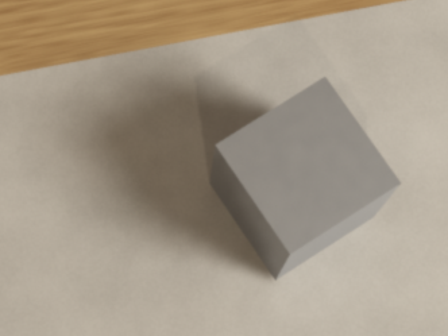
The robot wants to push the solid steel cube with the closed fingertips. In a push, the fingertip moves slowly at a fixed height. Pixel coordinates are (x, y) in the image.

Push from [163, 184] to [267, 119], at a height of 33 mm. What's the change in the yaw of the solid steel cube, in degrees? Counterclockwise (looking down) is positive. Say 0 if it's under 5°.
-41
